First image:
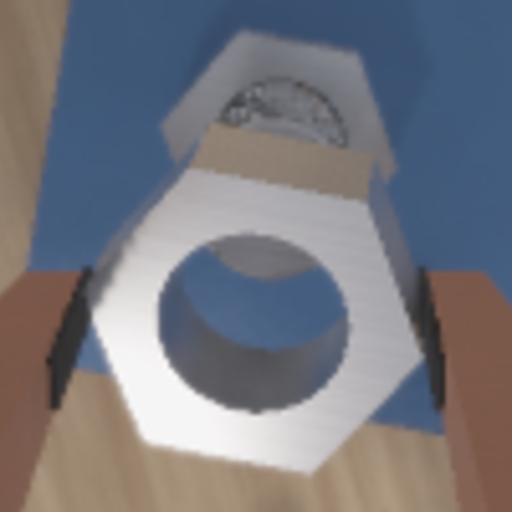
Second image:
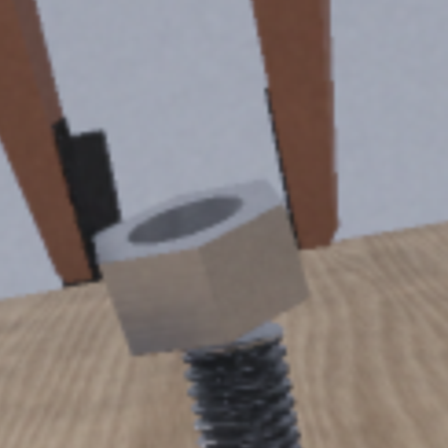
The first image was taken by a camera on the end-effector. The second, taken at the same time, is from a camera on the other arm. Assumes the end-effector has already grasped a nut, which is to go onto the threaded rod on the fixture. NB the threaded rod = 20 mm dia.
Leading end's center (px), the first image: (269, 267)
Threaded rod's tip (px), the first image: (271, 200)
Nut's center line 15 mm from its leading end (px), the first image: (254, 318)
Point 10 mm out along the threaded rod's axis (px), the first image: (269, 213)
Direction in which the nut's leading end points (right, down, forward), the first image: [0.08, -0.35, 0.93]
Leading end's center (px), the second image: (214, 311)
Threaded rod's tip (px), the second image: (230, 334)
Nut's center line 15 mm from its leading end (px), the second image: (188, 230)
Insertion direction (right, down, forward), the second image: [0.16, 0.93, 0.32]
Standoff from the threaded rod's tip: 6 mm
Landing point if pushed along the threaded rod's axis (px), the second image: (220, 343)
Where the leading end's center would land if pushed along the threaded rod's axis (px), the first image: (270, 258)
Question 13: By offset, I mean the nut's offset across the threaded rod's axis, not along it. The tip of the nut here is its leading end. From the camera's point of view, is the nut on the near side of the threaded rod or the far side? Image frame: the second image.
The near side.
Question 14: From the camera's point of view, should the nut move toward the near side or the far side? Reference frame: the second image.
Toward the far side.
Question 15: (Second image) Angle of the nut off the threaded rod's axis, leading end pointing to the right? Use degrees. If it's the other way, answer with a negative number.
7
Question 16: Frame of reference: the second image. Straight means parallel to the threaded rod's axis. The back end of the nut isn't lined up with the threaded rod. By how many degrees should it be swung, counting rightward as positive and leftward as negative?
+7°
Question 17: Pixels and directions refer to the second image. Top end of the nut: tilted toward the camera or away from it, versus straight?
Toward
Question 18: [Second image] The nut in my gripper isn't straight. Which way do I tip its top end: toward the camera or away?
Away from the camera.
